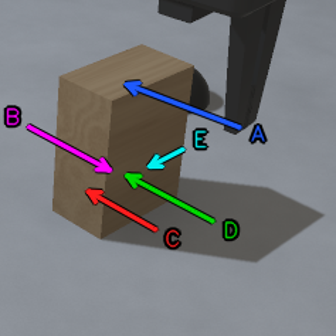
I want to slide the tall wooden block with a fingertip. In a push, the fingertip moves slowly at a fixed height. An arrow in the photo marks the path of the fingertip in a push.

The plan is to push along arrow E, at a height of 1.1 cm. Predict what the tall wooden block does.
It slides along with almost no turn.

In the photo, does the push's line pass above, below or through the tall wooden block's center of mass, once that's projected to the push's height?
Through it

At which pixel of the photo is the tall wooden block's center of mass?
(121, 139)

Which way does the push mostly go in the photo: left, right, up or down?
left
